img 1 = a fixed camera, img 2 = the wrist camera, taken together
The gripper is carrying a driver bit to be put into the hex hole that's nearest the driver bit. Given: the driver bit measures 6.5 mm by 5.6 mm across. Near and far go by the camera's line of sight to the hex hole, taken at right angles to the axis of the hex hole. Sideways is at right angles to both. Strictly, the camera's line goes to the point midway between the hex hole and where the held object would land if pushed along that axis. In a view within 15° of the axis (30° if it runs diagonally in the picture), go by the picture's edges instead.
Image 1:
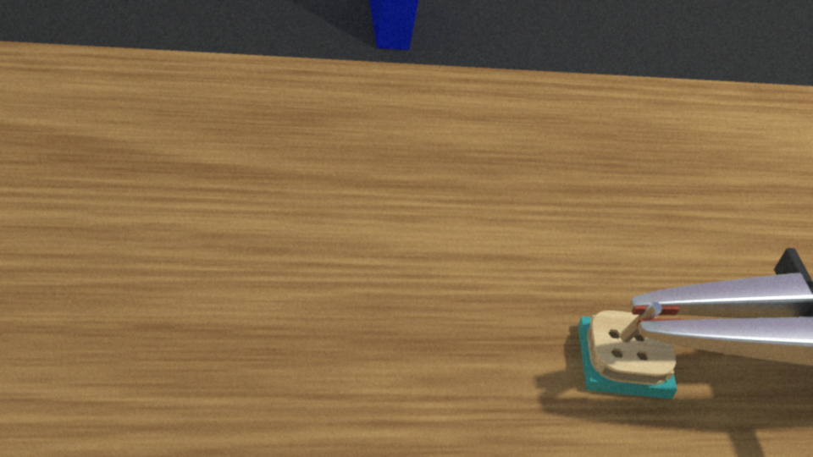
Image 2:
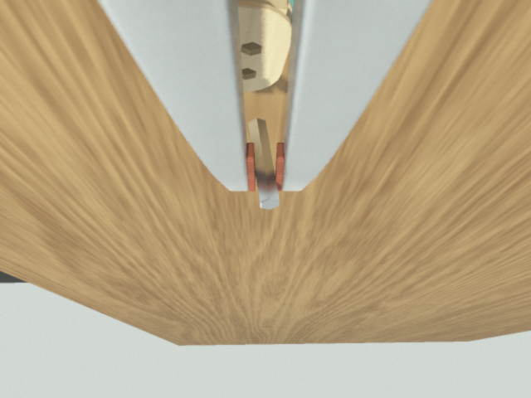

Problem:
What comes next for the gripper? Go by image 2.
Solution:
Swing the driver bit's back end 6° to the left and 14° away from the viewer, pivoting on its leading end. Turn it 8° clockwise, as seen from its back end. Shift the driver bit 3.3 mm to the left and 2.5 mm toward the viewer. Then slide it straight in.
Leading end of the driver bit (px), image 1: (624, 337)
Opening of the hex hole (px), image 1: (617, 352)
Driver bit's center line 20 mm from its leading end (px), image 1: (645, 317)
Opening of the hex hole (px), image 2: (246, 74)
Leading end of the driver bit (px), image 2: (256, 123)
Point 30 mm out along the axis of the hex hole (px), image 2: (246, 158)
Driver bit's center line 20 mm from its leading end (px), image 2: (265, 174)
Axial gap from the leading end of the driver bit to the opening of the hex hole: 16.9 mm
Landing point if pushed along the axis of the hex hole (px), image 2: (256, 78)
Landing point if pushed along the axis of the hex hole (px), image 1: (614, 357)
